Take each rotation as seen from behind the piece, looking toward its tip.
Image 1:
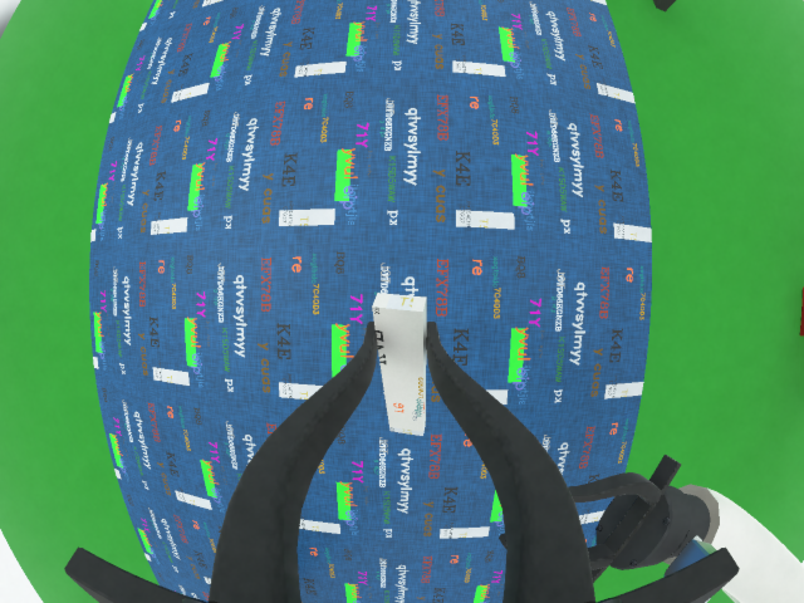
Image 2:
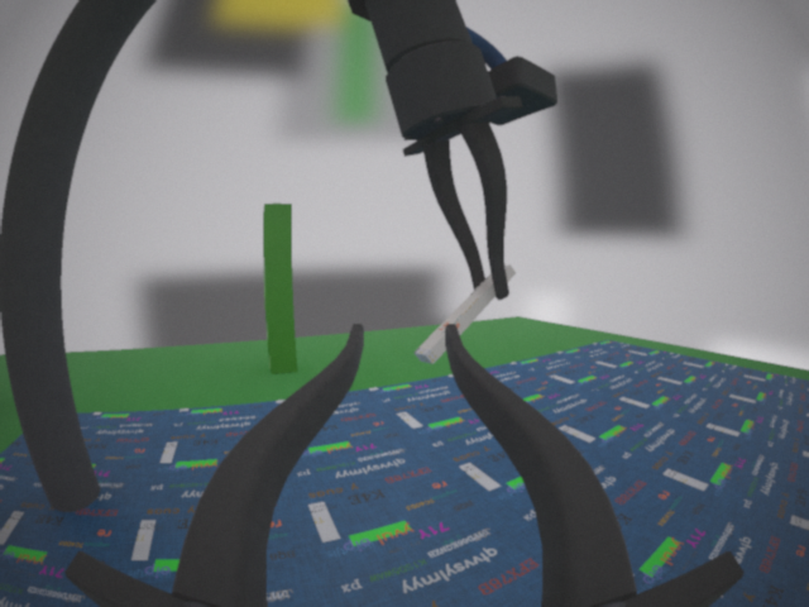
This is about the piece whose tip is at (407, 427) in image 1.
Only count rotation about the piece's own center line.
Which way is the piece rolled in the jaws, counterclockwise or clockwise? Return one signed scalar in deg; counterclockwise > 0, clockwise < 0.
-12
